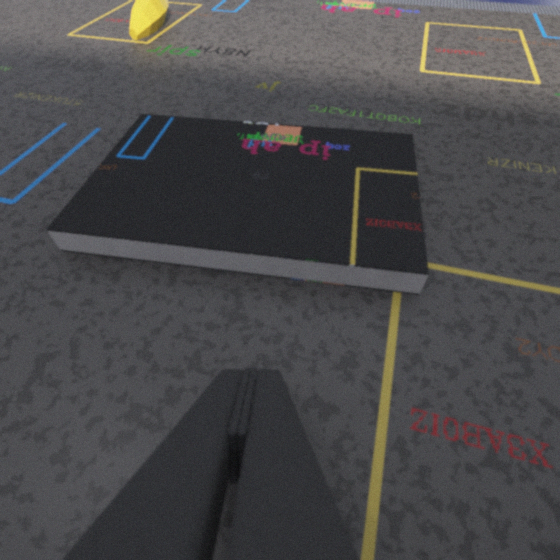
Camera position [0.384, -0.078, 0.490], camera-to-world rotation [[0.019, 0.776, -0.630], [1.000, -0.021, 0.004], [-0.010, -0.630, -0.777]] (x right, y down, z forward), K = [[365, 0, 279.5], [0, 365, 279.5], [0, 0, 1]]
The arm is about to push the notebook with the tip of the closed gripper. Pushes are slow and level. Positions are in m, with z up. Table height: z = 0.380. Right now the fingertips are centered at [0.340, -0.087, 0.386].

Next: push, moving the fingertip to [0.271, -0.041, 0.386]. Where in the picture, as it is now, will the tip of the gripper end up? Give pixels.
[365, 224]

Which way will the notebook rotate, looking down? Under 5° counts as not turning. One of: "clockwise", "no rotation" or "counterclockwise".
counterclockwise

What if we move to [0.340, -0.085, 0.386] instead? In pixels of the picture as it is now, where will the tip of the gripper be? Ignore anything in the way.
[258, 386]
